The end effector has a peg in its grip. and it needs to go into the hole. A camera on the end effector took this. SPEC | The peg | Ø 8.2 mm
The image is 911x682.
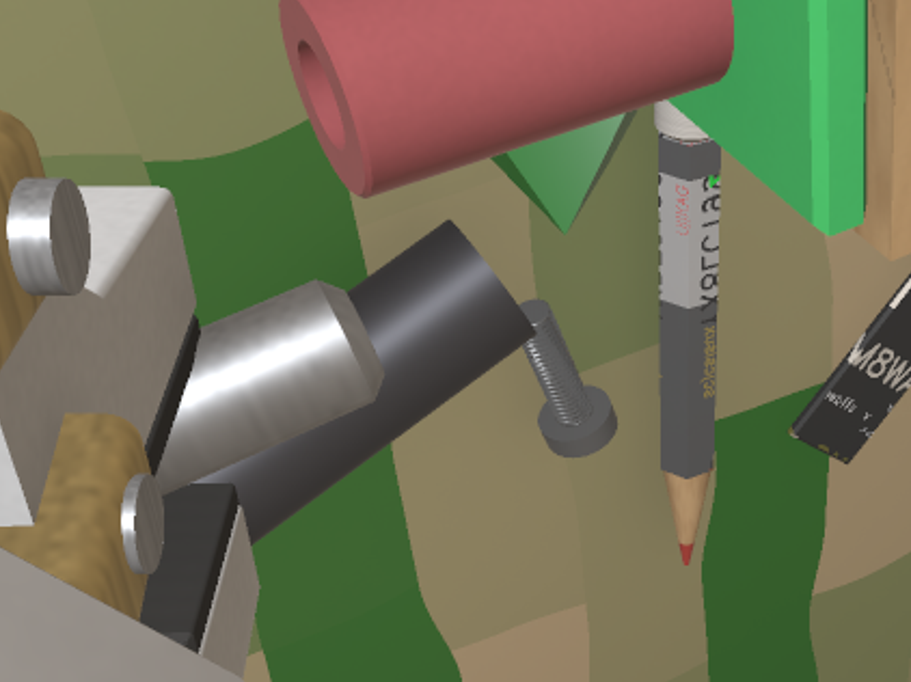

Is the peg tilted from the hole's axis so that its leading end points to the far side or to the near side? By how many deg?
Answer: 8° to the near side
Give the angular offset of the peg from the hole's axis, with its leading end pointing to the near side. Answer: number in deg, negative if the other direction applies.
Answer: 8
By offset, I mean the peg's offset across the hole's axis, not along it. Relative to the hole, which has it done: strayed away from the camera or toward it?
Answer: toward
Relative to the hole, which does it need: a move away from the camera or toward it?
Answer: away
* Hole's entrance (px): [321, 95]
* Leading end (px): [364, 332]
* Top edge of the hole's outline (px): [300, 40]
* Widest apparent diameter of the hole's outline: 117 px
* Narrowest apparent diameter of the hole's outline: 23 px
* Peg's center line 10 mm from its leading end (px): [208, 399]
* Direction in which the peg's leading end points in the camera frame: [0.87, -0.43, 0.25]
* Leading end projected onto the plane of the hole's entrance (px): [479, 290]
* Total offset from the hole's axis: 29 mm
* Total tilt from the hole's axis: 9°
